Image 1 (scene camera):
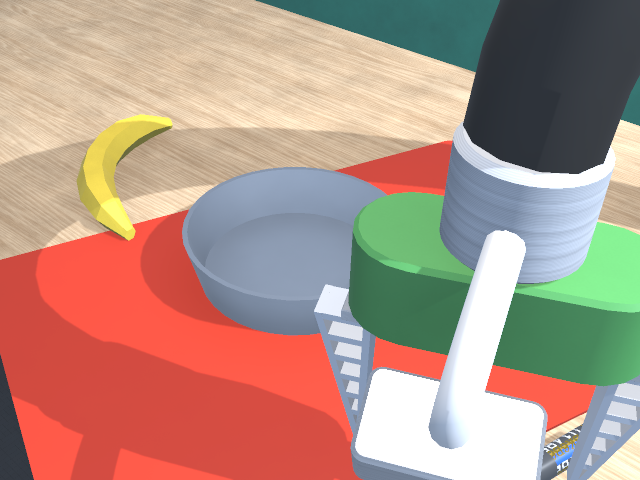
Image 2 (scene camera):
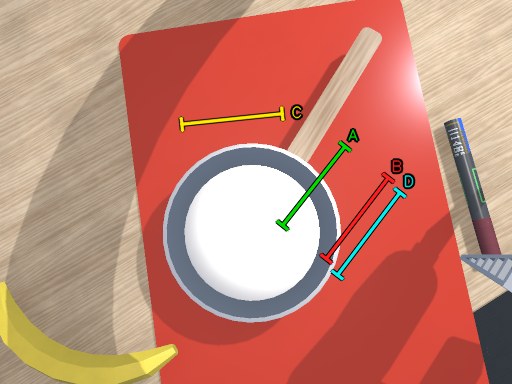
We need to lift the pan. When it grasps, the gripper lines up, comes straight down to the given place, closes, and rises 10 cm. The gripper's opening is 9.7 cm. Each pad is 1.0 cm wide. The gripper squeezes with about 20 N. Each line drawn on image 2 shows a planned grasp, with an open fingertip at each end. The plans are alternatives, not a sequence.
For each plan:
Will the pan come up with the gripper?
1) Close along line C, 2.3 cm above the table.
No.
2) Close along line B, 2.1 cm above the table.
No.
